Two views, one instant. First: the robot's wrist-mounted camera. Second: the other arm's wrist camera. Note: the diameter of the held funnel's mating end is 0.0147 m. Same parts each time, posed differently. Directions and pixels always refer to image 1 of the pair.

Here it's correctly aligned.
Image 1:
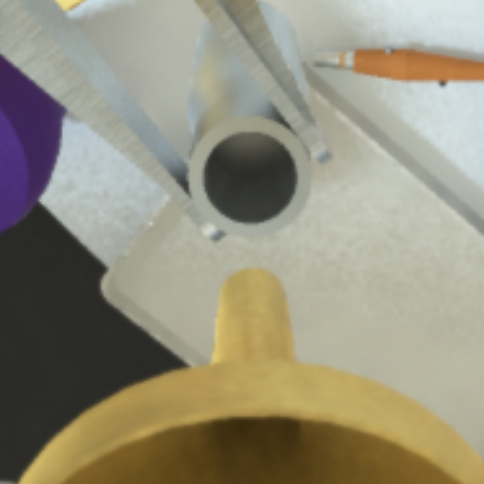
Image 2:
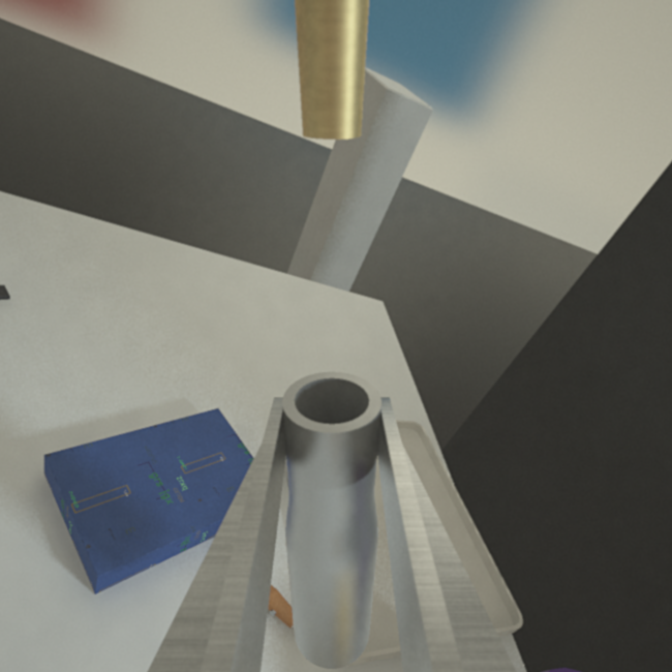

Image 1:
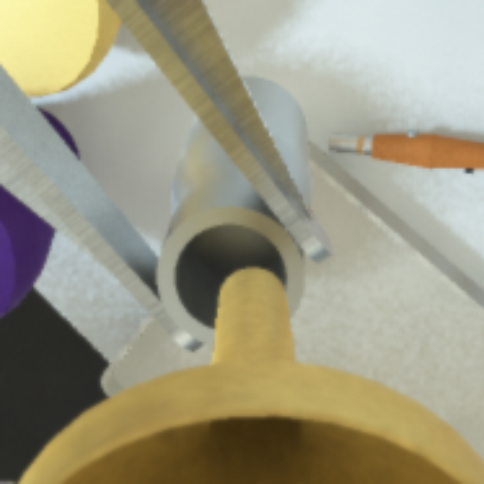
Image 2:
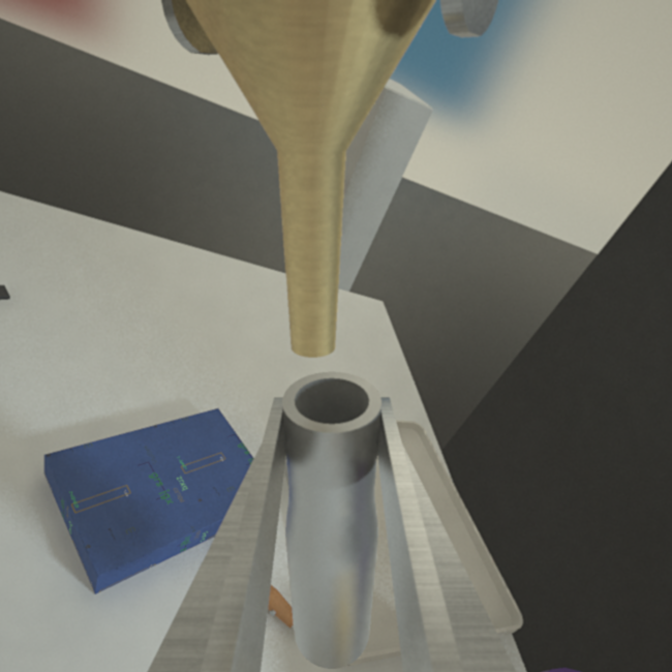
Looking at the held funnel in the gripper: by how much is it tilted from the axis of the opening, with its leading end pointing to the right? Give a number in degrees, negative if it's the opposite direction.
-2

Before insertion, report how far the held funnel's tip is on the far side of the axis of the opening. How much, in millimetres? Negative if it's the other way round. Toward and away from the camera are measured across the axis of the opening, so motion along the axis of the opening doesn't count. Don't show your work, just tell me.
-2.6

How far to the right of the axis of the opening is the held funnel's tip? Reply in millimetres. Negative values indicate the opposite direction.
4.4

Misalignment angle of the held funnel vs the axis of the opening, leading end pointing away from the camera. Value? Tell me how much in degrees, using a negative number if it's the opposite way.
-4
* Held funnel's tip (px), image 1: (252, 299)
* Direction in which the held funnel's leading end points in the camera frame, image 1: [-0.03, -0.52, 0.85]

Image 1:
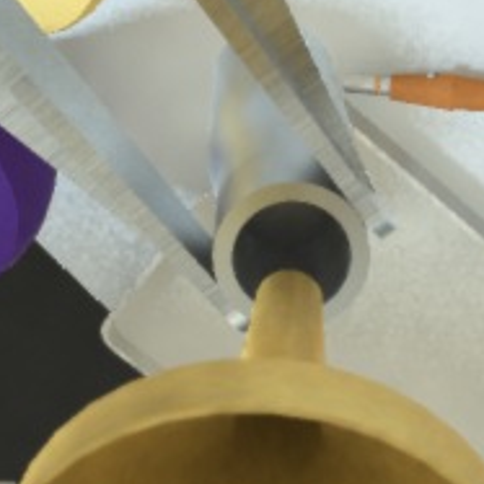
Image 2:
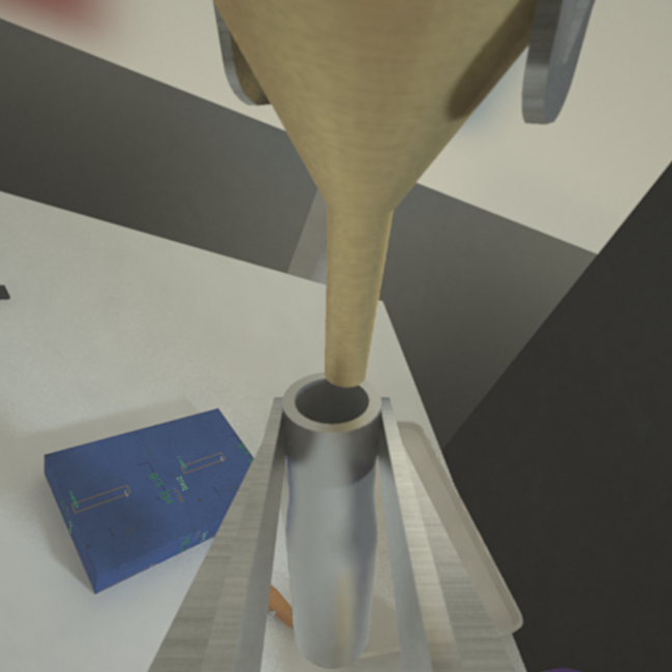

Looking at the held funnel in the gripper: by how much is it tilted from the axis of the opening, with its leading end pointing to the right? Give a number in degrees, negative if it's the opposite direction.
4

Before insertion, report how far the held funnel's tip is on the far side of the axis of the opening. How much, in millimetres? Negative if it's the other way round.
5.4

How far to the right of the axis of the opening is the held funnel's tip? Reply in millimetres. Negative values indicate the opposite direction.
-1.1

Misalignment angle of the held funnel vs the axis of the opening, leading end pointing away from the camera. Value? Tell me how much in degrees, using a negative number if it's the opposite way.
1
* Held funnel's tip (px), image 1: (289, 301)
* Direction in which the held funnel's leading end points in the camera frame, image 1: [0.04, -0.52, 0.85]

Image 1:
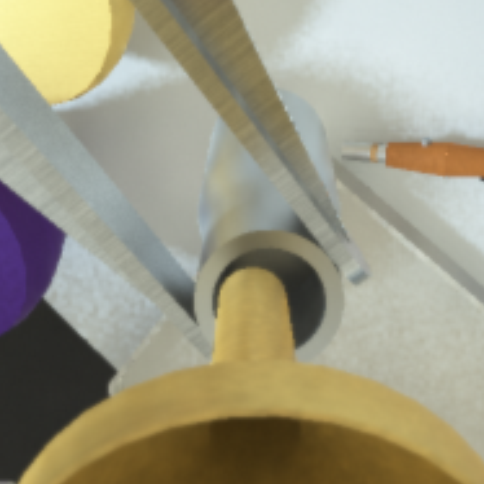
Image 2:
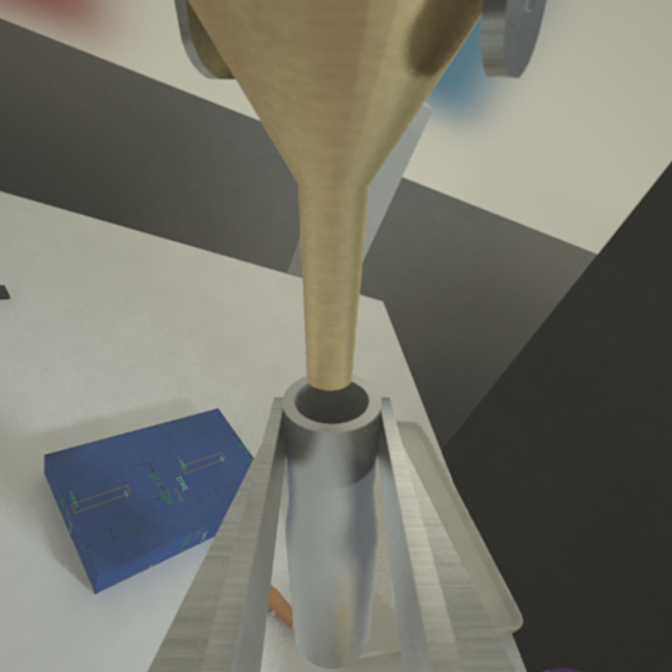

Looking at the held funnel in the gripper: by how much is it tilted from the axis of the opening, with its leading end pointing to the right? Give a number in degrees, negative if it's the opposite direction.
-1

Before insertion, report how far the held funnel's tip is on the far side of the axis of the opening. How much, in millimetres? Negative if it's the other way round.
-4.9

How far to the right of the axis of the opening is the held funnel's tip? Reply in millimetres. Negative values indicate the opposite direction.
-3.0

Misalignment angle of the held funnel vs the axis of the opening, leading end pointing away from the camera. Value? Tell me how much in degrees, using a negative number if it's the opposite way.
-4
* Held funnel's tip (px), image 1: (252, 299)
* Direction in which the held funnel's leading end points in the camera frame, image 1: [-0.03, -0.52, 0.85]

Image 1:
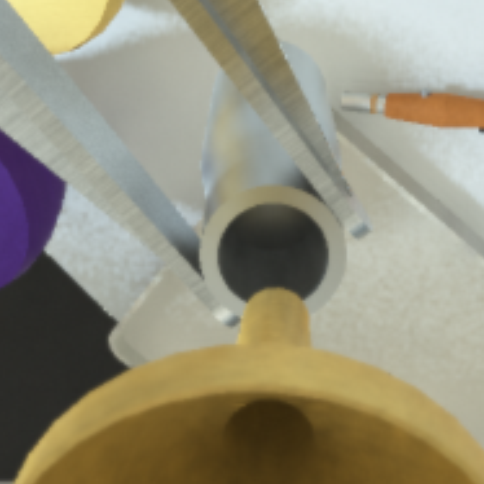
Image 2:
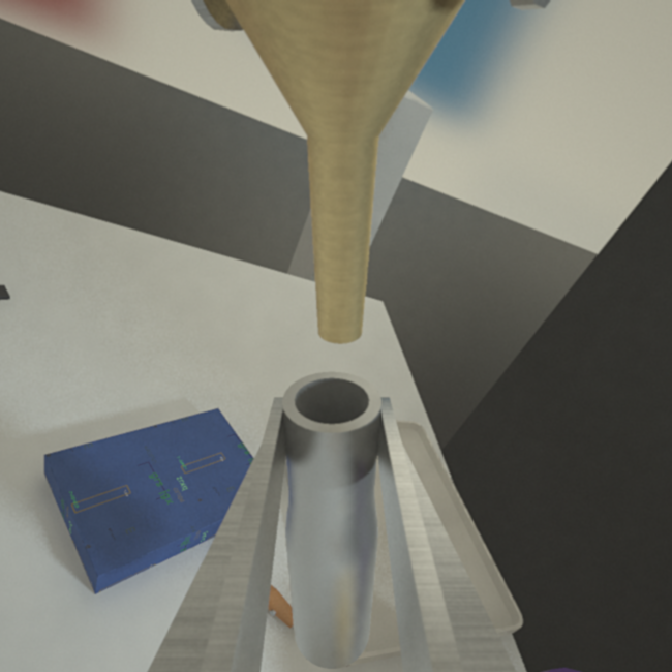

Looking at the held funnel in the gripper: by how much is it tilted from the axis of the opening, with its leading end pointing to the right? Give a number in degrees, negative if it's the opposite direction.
2

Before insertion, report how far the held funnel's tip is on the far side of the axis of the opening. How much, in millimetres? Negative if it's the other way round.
4.1

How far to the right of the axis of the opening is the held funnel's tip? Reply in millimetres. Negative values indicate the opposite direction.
0.3

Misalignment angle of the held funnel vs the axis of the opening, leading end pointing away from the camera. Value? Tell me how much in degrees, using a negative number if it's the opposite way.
2
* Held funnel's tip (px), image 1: (275, 319)
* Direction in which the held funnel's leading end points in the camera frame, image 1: [0.02, -0.47, 0.88]
